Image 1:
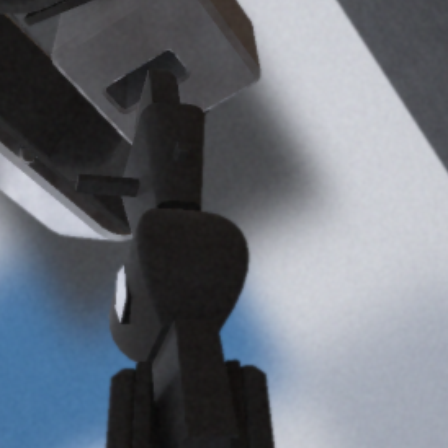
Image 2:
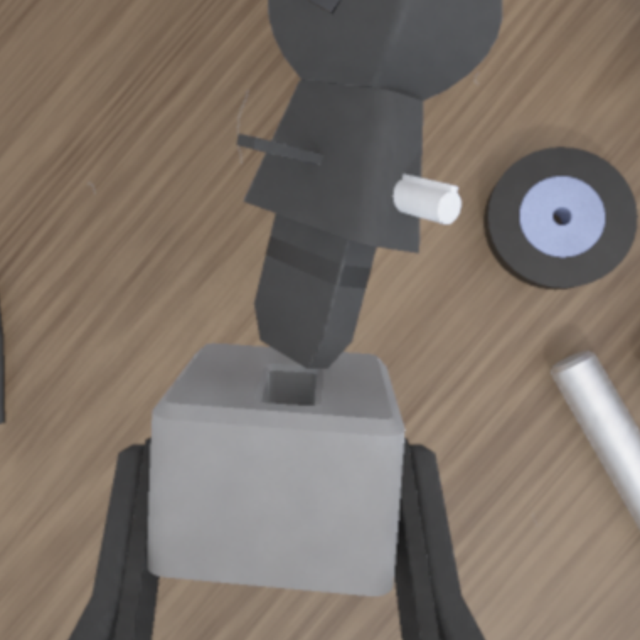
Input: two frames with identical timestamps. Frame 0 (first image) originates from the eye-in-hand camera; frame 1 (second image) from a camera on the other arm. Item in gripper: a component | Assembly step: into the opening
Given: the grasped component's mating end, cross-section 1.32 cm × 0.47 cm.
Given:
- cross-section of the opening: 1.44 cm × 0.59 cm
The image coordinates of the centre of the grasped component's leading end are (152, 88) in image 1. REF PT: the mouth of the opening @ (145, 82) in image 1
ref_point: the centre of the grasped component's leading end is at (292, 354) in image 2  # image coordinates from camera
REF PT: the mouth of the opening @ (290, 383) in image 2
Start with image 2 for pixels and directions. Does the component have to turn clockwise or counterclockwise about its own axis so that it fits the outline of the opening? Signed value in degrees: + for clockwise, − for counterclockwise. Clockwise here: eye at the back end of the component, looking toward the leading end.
42
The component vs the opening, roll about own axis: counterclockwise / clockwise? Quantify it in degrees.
counterclockwise, 42 deg
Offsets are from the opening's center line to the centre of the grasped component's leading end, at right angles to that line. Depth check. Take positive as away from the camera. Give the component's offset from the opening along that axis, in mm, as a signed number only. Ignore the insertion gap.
+2
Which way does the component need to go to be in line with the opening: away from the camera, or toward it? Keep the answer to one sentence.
It needs to go toward the camera.
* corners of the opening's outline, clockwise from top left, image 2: (270, 364), (317, 368), (315, 404), (259, 400)
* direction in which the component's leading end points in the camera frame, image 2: [-0.23, 0.96, 0.14]
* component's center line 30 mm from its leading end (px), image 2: (356, 97)
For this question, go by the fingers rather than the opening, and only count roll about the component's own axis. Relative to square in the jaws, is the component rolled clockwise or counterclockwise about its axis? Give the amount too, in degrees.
clockwise, 15 deg
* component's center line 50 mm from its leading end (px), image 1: (182, 357)
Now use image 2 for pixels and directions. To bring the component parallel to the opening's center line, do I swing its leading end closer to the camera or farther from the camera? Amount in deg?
closer, 1 deg
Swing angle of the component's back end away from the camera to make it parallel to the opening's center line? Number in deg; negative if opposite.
1
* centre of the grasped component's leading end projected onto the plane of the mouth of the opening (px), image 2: (291, 379)
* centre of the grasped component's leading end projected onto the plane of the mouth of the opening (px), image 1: (153, 78)
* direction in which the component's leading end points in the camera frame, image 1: [-0.11, -0.78, 0.62]
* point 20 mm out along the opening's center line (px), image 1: (142, 155)
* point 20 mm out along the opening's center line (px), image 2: (300, 208)
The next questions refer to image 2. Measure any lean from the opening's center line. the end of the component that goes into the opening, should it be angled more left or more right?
right
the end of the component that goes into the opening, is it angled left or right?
left
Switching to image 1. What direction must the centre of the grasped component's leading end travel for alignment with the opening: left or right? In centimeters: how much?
left, 0.1 cm
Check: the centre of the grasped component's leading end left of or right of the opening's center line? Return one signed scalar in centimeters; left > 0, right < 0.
-0.1
